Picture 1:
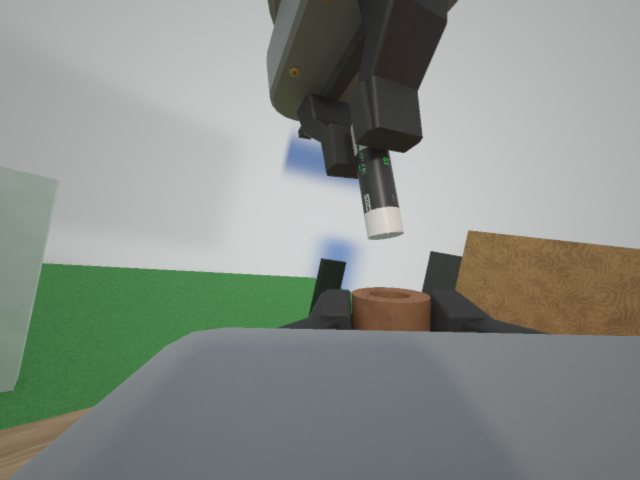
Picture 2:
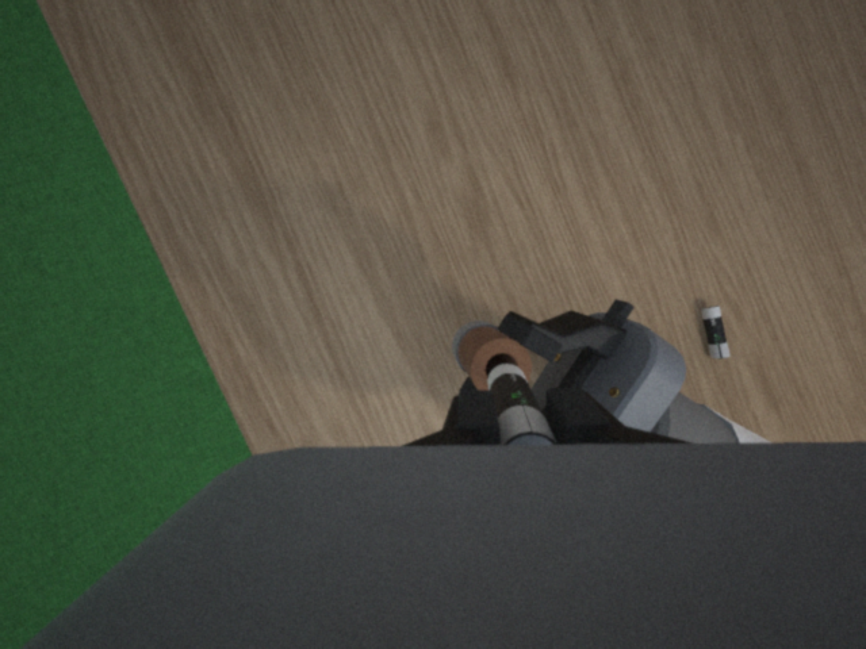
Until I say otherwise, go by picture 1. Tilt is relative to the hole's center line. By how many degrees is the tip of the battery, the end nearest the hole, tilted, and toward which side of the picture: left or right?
9.2° to the right
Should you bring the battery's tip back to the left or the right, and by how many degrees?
The left, 9.2°
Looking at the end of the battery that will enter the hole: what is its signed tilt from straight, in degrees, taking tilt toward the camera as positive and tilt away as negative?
6.7°
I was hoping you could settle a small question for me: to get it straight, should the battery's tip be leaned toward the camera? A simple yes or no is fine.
No
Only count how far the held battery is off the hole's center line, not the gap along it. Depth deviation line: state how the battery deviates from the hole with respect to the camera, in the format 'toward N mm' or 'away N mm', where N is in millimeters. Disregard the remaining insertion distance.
away 4.8 mm
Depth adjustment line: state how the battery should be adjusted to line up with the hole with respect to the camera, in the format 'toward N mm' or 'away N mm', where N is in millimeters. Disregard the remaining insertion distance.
toward 4.8 mm
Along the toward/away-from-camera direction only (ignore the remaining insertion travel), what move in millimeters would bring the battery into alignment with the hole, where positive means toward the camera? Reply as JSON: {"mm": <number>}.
{"mm": 4.8}
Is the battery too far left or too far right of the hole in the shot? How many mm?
Left, 1.5 mm
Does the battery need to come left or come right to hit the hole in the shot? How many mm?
Right, 1.5 mm
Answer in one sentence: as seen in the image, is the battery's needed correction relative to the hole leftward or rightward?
Its needed correction is rightward.
